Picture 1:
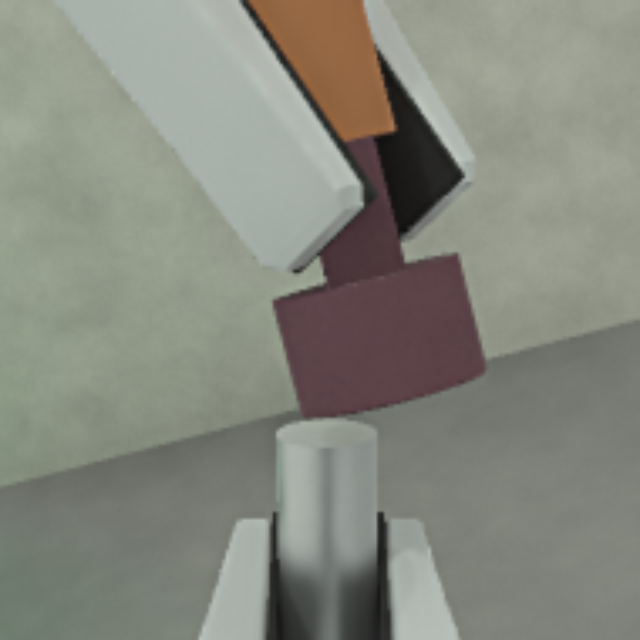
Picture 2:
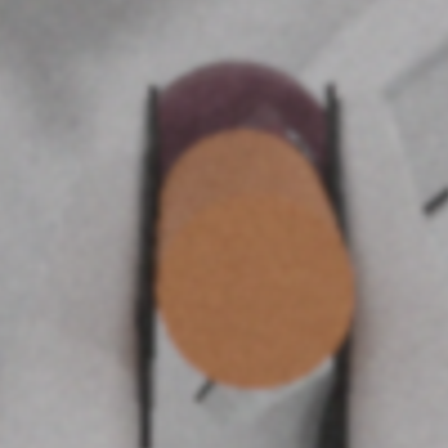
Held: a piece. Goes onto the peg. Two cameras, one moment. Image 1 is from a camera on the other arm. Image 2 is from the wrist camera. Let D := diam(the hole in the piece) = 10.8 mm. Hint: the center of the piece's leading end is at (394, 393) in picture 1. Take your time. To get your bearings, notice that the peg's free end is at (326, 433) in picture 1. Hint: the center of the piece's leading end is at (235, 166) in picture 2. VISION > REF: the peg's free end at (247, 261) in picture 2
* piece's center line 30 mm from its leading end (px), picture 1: (320, 101)
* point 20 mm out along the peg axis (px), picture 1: (323, 241)
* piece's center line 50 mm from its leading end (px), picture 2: (252, 269)
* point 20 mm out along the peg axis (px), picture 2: (247, 237)
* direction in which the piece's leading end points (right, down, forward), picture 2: [-0.04, -0.02, 1.00]
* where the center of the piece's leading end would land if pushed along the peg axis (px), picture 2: (235, 174)
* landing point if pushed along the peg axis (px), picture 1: (394, 443)

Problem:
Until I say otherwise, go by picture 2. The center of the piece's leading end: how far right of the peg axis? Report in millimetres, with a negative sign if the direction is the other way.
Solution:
-1

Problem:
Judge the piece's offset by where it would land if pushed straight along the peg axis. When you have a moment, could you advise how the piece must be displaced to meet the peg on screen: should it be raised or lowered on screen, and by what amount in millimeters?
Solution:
Lowered, 8 mm

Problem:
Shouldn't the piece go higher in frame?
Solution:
No

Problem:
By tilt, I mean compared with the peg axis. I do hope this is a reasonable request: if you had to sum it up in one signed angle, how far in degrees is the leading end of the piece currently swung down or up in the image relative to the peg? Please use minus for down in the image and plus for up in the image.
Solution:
+16°

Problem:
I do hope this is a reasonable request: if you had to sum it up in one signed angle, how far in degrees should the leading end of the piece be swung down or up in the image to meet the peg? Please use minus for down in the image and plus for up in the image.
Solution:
-16°

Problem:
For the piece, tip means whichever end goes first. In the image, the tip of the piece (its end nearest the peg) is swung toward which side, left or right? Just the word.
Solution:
left

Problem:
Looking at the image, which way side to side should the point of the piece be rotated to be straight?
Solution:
Right

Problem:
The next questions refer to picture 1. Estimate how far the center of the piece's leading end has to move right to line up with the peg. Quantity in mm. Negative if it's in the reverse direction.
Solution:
-7

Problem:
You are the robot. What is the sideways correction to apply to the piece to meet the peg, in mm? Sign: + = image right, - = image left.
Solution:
-7 mm
